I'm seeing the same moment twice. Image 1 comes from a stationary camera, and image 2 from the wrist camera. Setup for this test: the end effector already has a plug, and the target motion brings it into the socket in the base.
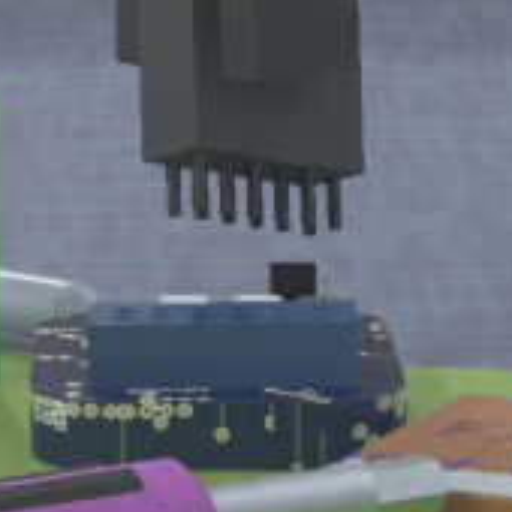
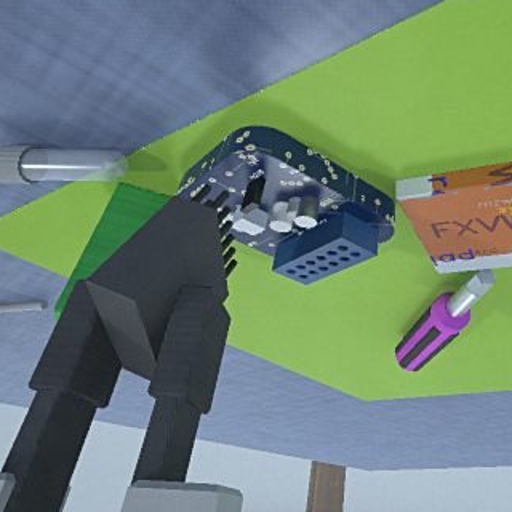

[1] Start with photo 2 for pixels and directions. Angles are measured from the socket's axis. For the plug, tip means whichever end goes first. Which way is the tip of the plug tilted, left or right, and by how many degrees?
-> Right, 19 degrees
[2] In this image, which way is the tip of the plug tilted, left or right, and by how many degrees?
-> Right, 19 degrees
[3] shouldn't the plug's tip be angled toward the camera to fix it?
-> yes
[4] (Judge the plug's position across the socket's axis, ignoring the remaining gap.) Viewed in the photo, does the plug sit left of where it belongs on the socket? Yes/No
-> Yes
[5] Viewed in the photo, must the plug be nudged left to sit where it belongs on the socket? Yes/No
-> No
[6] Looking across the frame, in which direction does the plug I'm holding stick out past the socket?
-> To the left.
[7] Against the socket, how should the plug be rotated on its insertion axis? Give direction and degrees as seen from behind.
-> Clockwise 41°
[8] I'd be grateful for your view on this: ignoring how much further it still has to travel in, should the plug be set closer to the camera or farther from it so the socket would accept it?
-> farther
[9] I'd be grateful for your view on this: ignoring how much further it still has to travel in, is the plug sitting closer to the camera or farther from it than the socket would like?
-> closer
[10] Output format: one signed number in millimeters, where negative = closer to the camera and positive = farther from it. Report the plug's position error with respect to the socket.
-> -23.3
